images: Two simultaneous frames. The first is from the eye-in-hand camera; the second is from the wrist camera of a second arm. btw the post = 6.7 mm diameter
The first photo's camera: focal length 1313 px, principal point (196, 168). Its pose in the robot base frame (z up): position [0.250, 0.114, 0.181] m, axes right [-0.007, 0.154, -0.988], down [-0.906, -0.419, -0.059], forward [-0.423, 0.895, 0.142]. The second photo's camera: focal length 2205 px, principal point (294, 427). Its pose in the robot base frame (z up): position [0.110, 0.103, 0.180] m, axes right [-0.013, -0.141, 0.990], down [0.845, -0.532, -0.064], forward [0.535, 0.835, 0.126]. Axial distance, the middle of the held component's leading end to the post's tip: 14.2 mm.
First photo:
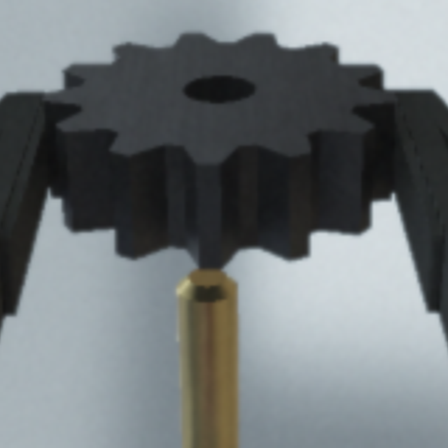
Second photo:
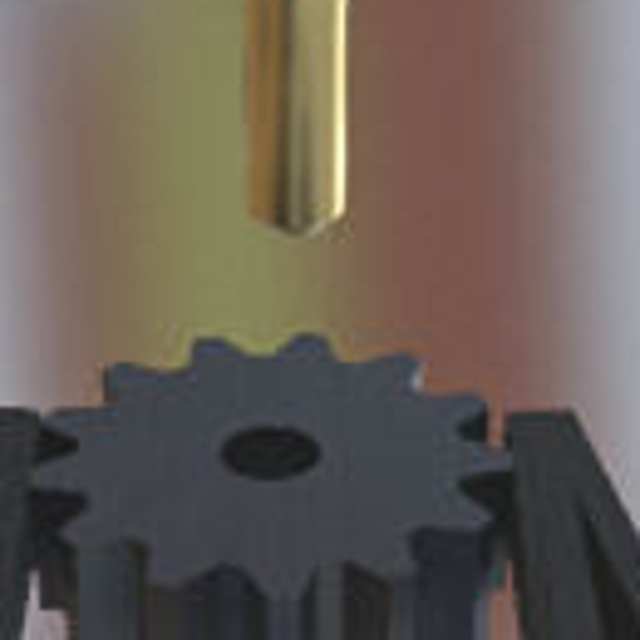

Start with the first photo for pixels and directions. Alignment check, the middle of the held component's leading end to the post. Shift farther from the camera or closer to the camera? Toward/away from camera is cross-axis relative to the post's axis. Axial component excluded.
farther
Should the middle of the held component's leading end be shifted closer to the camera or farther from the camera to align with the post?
farther
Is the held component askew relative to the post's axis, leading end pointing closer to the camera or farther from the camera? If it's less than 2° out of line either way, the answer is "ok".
ok
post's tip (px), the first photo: (207, 276)
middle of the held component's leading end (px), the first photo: (221, 185)
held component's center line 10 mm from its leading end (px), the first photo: (219, 92)
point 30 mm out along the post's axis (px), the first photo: (202, 12)
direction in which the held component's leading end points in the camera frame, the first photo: [0.03, 0.90, 0.43]
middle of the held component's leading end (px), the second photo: (270, 452)
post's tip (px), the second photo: (294, 222)
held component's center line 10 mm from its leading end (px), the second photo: (272, 570)
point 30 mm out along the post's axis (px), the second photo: (294, 578)
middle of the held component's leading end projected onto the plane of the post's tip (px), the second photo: (269, 270)
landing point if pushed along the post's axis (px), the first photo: (223, 309)
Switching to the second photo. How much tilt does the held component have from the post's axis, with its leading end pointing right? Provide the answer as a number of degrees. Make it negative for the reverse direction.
-0.4
